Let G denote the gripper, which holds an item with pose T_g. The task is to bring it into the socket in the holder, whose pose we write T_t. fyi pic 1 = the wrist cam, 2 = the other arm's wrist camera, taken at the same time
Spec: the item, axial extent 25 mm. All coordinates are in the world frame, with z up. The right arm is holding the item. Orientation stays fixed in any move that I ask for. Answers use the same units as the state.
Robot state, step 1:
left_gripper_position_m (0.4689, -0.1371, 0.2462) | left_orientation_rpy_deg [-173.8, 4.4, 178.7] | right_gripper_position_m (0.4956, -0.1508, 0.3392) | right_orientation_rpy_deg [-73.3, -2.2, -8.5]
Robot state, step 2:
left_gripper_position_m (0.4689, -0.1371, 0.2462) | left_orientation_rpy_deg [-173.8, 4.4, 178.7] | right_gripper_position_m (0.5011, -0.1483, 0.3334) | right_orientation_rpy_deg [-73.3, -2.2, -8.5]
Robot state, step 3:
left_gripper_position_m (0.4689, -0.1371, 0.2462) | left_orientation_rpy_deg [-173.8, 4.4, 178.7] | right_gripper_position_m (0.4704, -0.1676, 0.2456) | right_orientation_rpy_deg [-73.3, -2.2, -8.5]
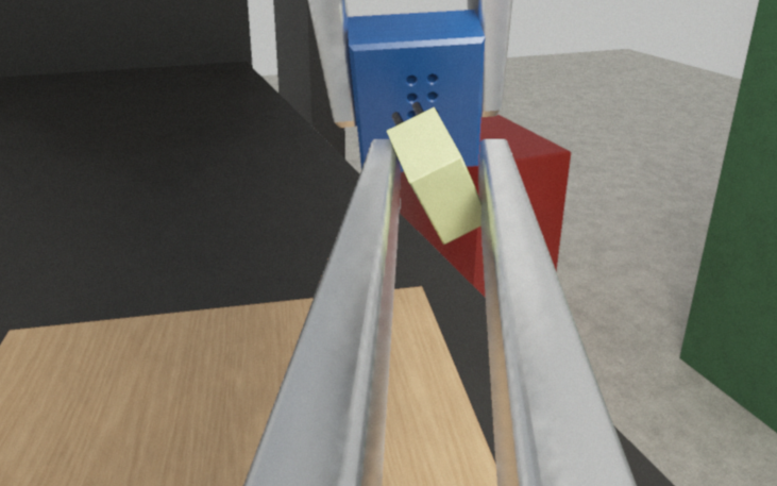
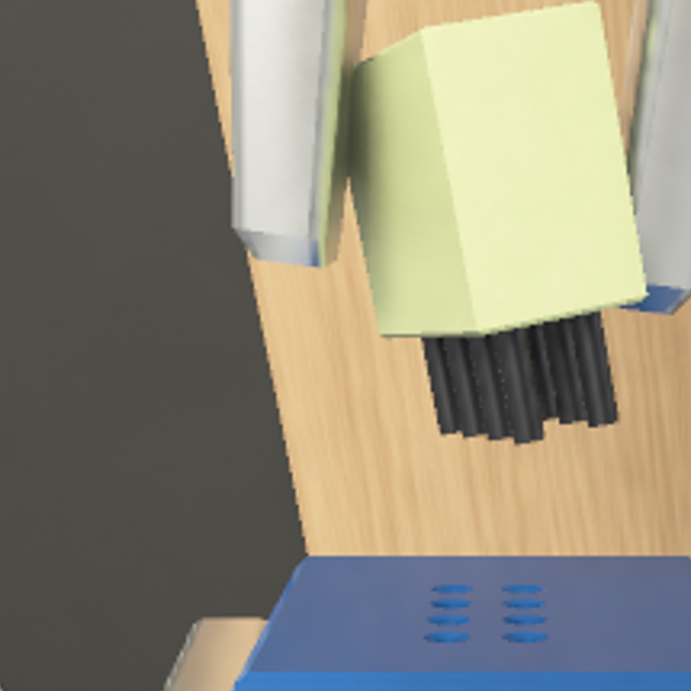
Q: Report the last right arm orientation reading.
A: [-73.3, -2.2, -8.5]
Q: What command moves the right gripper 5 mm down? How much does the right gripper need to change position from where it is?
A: (0.0000, 0.0000, -0.0050)
